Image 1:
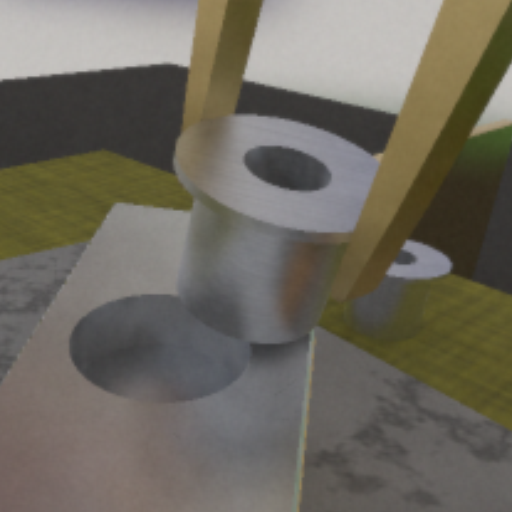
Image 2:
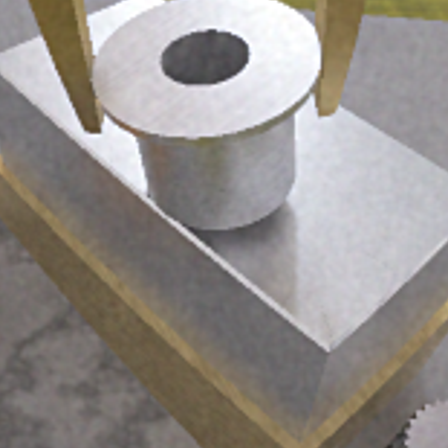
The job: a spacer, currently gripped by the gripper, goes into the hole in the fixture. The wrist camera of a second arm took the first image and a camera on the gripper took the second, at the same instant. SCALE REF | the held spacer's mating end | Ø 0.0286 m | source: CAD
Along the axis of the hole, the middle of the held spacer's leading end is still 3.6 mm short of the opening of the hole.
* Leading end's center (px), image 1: (248, 293)
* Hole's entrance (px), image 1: (159, 343)
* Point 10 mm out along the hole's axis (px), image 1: (161, 297)
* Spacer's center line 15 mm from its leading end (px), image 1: (268, 228)
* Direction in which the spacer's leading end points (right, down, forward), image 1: [-0.15, 0.74, 0.66]
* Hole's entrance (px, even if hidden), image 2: (217, 116)
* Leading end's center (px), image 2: (221, 171)
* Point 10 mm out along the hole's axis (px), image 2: (219, 78)
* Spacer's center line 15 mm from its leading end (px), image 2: (212, 112)
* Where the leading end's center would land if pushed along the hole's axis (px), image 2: (220, 184)
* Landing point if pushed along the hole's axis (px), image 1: (247, 309)

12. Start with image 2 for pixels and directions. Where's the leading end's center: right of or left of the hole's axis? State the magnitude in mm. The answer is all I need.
1.5 mm right

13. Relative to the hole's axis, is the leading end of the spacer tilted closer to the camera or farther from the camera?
Farther

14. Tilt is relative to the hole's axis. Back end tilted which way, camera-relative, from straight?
Toward the camera.

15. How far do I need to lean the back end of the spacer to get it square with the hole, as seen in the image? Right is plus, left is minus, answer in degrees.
8°

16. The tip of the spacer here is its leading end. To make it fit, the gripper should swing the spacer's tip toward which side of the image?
Left

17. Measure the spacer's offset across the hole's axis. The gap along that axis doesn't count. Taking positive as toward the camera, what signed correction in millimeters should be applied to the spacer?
-20.8 mm

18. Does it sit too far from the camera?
No.
